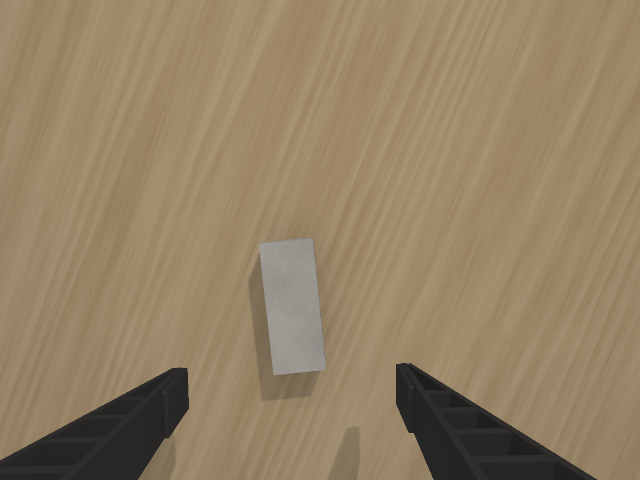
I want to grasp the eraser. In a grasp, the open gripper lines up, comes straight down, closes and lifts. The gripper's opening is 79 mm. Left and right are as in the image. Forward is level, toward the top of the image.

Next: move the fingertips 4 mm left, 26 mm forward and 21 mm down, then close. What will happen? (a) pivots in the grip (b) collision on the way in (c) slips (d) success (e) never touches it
d

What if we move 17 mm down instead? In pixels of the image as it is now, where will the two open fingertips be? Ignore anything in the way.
(203, 368) and (386, 365)

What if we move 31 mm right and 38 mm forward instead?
(270, 288) and (480, 285)
